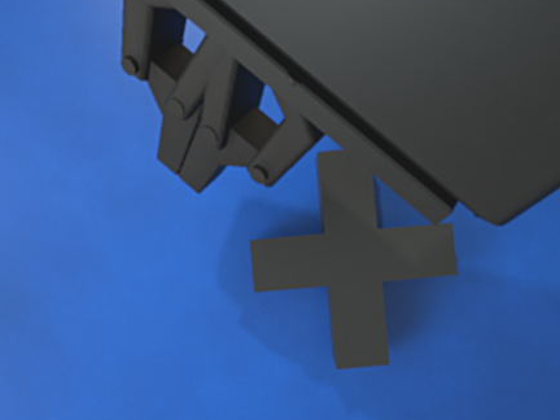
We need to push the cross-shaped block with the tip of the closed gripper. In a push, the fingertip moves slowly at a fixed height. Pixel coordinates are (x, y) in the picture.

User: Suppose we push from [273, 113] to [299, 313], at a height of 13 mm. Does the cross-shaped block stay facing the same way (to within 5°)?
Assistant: No
